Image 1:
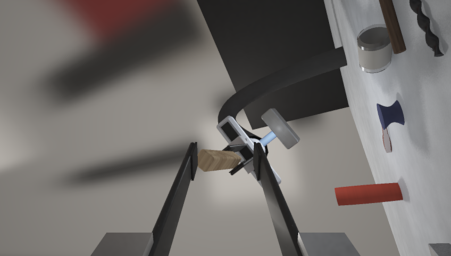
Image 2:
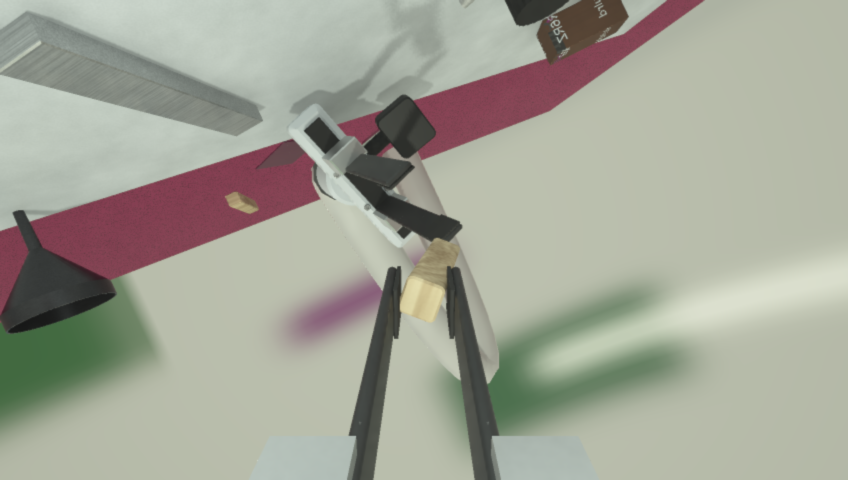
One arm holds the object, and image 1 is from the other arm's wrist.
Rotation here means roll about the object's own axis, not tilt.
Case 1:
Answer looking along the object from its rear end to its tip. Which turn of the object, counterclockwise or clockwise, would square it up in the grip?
Counterclockwise
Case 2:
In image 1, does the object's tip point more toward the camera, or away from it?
Toward
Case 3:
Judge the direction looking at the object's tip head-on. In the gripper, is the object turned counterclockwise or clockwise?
Counterclockwise
